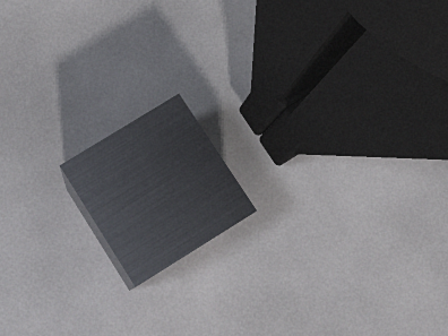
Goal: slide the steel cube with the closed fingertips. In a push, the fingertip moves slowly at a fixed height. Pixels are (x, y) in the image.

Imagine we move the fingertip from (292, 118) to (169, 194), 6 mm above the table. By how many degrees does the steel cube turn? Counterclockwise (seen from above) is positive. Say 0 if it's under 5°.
0
